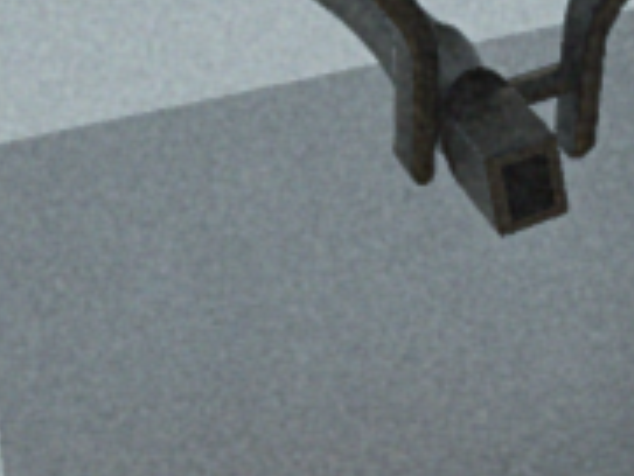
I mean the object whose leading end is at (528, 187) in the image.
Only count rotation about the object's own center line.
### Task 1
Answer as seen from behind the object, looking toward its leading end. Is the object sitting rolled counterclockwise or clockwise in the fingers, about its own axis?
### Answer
clockwise
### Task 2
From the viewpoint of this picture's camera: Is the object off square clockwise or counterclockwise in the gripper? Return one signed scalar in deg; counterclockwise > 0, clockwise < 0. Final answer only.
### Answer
12
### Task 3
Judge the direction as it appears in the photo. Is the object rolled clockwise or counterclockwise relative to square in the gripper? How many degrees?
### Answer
12 deg counterclockwise
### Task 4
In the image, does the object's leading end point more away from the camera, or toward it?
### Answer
toward
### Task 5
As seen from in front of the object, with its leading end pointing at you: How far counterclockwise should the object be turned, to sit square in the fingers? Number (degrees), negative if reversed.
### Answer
-12
